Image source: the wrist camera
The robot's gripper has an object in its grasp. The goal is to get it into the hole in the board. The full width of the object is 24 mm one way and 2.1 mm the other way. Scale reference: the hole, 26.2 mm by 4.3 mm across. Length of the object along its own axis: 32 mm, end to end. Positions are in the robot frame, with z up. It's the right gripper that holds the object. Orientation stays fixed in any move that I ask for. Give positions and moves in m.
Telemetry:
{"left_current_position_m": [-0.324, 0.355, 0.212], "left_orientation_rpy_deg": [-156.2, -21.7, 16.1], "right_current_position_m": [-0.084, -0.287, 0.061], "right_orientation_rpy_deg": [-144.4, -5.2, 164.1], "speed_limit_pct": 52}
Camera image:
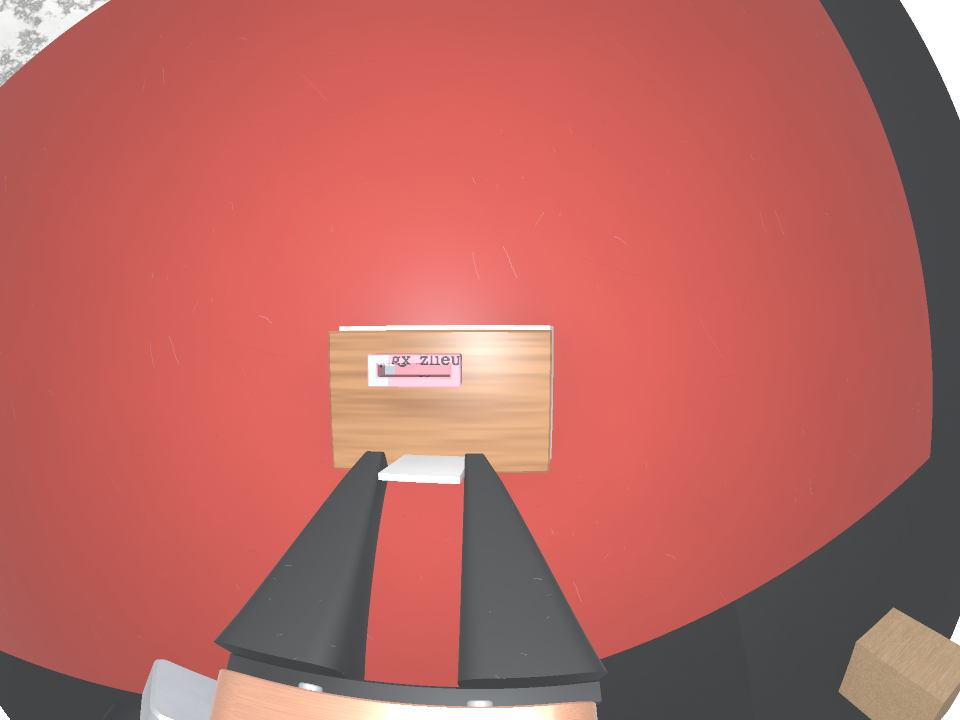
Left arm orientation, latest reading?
[-156.2, -21.7, 16.1]
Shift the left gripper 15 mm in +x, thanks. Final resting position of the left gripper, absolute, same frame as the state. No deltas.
[-0.309, 0.355, 0.212]
